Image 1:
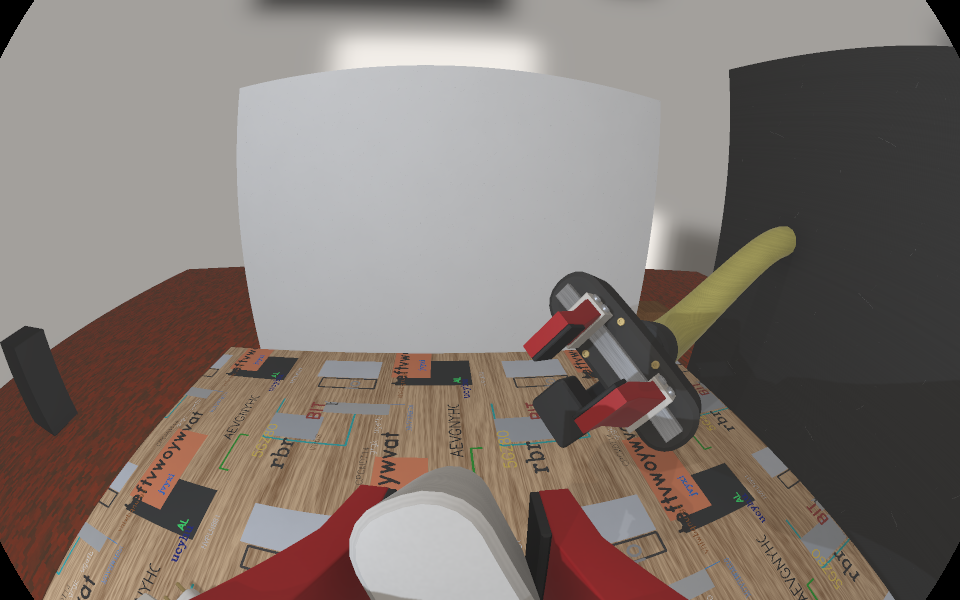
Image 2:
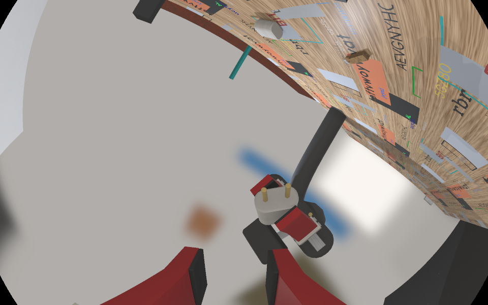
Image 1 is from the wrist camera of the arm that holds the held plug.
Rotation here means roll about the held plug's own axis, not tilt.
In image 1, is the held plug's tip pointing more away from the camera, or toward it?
Away
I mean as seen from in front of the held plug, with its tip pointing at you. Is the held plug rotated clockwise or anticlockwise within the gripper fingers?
Clockwise
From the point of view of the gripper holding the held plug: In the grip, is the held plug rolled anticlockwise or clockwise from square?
Anticlockwise
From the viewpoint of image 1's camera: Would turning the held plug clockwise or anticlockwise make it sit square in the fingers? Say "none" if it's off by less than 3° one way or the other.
Clockwise
